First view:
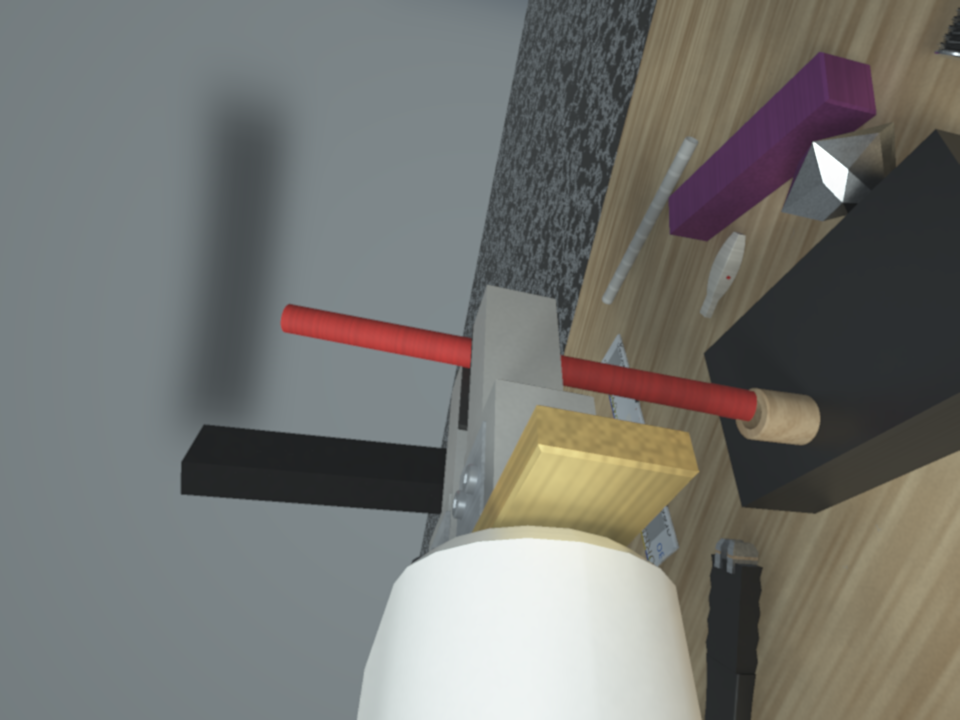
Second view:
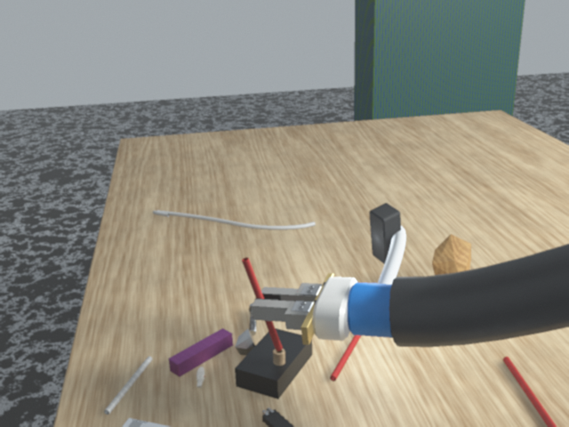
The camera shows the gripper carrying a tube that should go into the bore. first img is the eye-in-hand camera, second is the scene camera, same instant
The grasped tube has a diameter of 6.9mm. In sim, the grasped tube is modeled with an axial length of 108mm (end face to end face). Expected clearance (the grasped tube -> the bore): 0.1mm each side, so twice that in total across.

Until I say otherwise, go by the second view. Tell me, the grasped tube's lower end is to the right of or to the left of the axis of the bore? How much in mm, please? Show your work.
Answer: Tip at (279, 348), bore at (278, 351)
Gap along the axis ≈ 1.4 mm
Pushed straight in, it lands at (279, 349)
Its miss has a component of 0.3 px right
Scale that way ≈ 1.01 px/mm
Offset = 0.3 / 1.01 = 0.3 mm
=> right, 0.3 mm
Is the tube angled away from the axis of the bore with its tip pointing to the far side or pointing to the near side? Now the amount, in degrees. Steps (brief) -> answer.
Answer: Tip at (279, 348)
50 mm back along its center line: (264, 309)
If it were straight, that would be at (277, 305)
The difference has a component of 1.9 px to the near side
At about 0.55 px/mm, that's 1.9 / 0.55 = 3.5 mm
Its back end leans asin(3.5 / 50) = 4° that way, so its tip points to the far side
=> far side, 4°
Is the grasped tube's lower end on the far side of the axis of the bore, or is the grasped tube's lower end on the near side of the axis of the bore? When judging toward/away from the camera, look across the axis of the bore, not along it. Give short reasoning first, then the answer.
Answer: The second view: tip at (279, 348), bore at (278, 351)
The first view: tip at (750, 406), bore at (750, 413)
Let g be the gap along the axis, d the offset away from the second view's camera, and s the offset to the right in the second view
s ≈ 0.3 mm
In the second view it looks 2.3 mm out along the axis: 0.82 g + 0.57 d = 2.3
In the first view it looks -1.6 mm across the axis (down is positive): -0.86 d + 0.5 s = -1.6
Solving: g = 1.4 mm, d = 2.0 mm
=> far side
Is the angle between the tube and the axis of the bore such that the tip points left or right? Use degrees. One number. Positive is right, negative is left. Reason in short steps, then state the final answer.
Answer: Tip at (279, 348)
50 mm back along its center line: (264, 309)
If it were straight, that would be at (277, 305)
The difference has a component of 13.3 px left
At about 1.04 px/mm, that's 13.3 / 1.04 = 12.8 mm
Its back end leans asin(12.8 / 50) = 15° that way, so its tip points right
=> 15
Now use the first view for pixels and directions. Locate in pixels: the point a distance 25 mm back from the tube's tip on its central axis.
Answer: (638, 385)
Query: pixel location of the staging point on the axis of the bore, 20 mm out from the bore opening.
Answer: (670, 403)
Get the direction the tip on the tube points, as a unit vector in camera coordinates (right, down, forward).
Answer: [0.98, 0.19, -0.06]
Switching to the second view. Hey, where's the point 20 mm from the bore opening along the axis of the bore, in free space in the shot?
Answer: (278, 333)
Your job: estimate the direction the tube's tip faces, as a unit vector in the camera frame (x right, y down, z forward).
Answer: [0.28, 0.85, 0.45]
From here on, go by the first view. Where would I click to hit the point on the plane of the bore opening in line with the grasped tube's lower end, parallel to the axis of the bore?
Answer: (755, 406)
